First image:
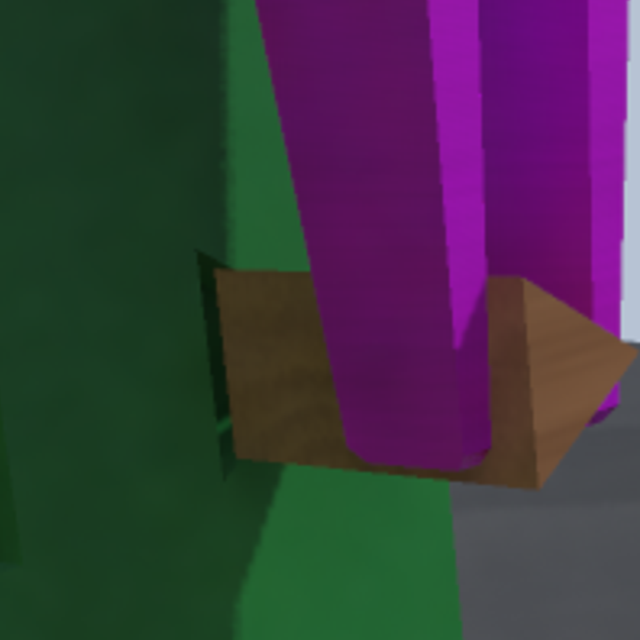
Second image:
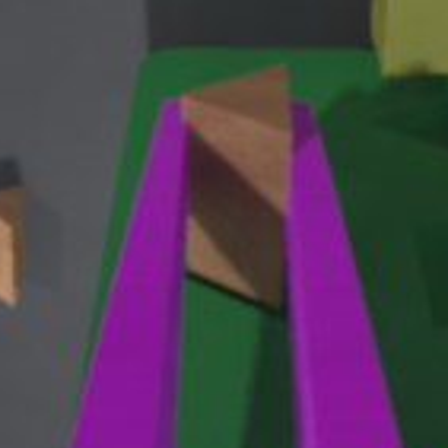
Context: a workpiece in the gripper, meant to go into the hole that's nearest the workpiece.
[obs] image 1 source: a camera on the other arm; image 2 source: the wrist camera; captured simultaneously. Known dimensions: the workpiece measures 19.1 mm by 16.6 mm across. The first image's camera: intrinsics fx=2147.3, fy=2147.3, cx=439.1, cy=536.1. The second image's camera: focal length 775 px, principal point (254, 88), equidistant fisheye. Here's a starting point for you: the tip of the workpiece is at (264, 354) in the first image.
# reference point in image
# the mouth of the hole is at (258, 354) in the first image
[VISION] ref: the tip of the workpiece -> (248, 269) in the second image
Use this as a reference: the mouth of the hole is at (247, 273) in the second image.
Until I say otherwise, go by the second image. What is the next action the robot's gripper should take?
It's lined up and straight, so push it straight in.
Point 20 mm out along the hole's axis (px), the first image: (404, 362)
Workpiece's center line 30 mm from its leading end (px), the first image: (492, 368)
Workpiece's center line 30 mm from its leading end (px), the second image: (251, 141)
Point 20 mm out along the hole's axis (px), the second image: (248, 193)
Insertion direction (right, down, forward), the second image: [-0.02, 0.83, 0.56]
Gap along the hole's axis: 1 mm
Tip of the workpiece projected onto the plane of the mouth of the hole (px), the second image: (248, 273)
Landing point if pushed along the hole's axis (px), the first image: (256, 354)
